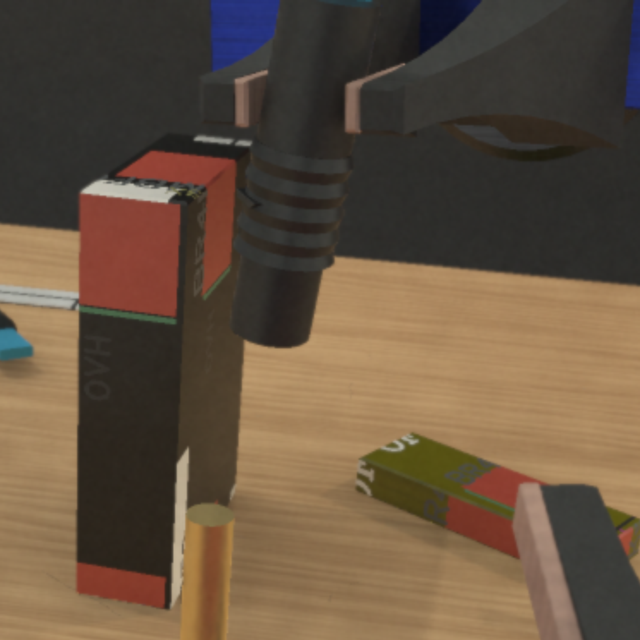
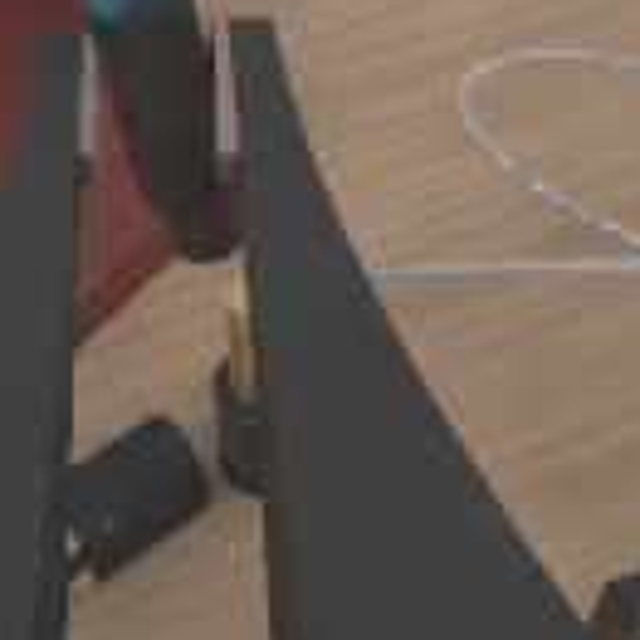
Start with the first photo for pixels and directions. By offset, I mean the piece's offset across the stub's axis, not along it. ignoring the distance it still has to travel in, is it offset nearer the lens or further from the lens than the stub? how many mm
further from the lens, 5 mm

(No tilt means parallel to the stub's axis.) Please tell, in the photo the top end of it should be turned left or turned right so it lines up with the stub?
left

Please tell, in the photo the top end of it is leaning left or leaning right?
right

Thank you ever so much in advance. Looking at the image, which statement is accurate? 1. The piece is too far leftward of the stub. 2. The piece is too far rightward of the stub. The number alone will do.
2

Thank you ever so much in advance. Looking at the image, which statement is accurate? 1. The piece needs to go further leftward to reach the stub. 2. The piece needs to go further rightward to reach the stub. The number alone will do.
1

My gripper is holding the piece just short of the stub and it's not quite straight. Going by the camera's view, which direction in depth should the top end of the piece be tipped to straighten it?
Away from the camera
